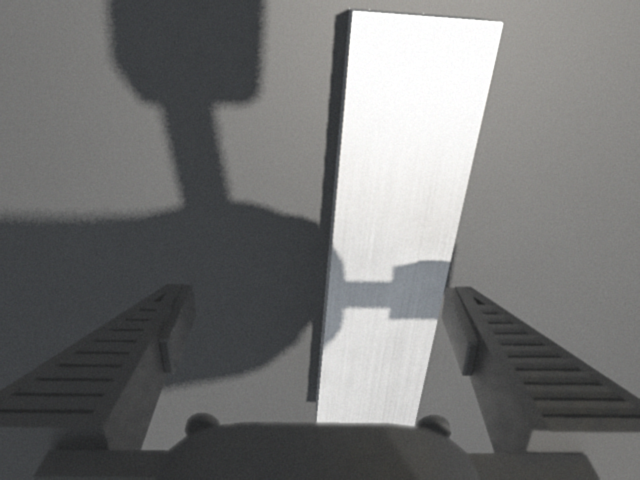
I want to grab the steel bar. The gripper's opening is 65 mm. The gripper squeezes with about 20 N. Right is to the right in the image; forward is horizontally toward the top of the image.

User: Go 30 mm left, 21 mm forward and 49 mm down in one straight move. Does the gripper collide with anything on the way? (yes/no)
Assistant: yes
